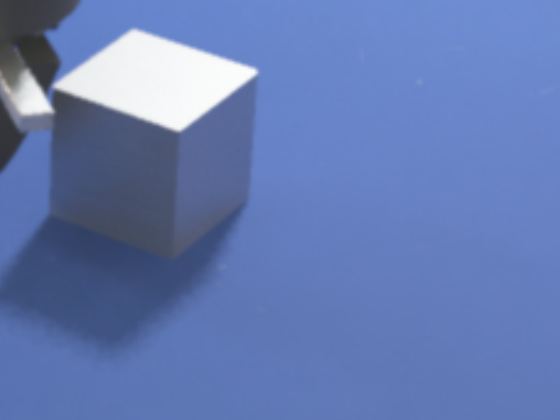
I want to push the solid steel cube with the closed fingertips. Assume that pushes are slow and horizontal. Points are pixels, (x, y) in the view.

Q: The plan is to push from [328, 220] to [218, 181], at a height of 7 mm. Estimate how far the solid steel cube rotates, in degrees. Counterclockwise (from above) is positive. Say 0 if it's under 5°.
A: 47
